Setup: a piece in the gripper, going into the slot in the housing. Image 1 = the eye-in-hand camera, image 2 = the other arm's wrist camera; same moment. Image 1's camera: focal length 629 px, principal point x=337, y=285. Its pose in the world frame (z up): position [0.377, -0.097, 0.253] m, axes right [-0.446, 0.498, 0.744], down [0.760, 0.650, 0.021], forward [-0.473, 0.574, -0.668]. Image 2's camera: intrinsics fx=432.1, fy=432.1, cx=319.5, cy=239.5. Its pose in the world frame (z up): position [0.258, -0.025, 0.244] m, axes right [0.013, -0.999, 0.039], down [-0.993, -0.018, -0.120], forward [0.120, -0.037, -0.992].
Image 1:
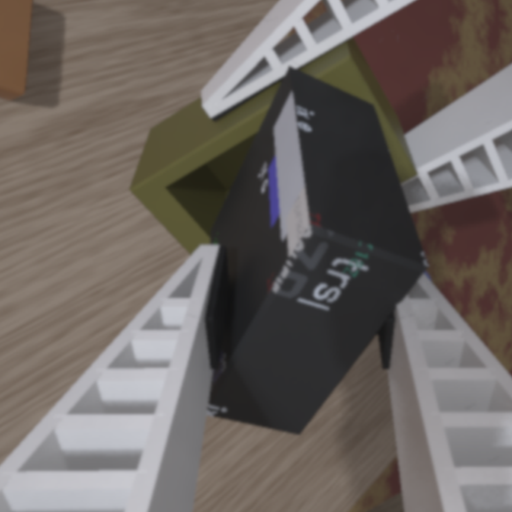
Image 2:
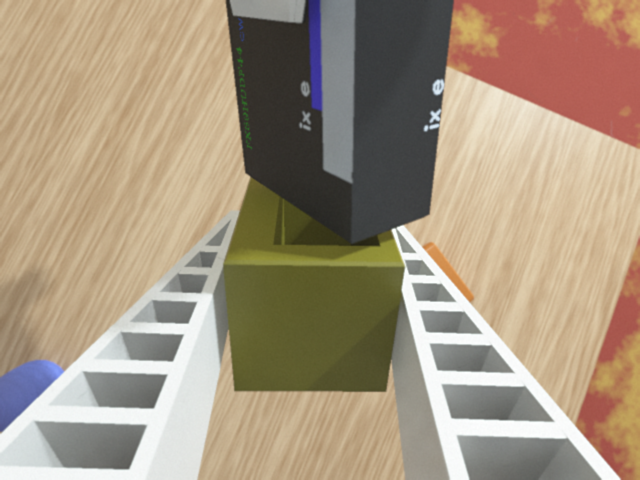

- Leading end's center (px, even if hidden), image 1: x=287, y=168
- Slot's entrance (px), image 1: x=271, y=174
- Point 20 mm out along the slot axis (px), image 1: x=271, y=215
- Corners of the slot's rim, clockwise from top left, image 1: x=164, y=187, x=332, y=86, x=378, y=161, x=219, y=248
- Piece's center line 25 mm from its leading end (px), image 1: x=292, y=226
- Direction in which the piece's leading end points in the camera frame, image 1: [-0.11, -0.66, 0.74]
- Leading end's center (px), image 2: x=326, y=195
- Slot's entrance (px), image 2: x=323, y=198
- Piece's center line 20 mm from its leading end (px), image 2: x=325, y=117
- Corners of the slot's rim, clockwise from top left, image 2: x=283, y=165, x=356, y=167, x=380, y=246, x=273, y=244
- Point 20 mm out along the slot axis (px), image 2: x=326, y=125
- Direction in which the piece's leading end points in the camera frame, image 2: [0.02, 0.87, 0.49]
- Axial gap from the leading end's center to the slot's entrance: 3.3 mm
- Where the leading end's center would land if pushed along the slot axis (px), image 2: x=326, y=206
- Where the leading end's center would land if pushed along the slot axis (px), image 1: x=287, y=162
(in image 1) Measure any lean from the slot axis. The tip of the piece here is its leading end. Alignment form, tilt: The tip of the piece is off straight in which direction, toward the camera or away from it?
The tip is off straight by 3° toward the camera.
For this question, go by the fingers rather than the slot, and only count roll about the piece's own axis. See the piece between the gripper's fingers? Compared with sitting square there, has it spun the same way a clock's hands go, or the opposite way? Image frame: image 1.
It has spun the same way as a clock's hands, by 26°.
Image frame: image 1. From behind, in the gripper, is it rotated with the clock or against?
with
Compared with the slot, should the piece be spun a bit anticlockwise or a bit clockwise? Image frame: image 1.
clockwise
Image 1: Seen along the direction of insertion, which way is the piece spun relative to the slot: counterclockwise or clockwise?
It's spun counterclockwise.
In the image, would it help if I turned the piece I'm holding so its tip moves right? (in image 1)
Yes
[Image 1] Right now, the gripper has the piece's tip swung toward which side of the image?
Left
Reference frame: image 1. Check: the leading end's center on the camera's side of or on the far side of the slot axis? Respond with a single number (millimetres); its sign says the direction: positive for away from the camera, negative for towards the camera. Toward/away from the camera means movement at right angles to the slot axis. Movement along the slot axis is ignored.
-3.4
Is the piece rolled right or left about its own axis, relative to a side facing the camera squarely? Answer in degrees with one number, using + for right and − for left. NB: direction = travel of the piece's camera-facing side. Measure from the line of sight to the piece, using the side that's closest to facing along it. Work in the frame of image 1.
30
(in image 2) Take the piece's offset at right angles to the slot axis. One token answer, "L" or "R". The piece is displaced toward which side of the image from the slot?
R
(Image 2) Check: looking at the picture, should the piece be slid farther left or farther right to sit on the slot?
Farther left
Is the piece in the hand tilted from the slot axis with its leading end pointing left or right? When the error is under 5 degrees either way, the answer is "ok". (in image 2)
ok
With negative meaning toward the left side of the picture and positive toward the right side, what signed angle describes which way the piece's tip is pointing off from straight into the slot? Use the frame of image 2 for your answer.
+3°
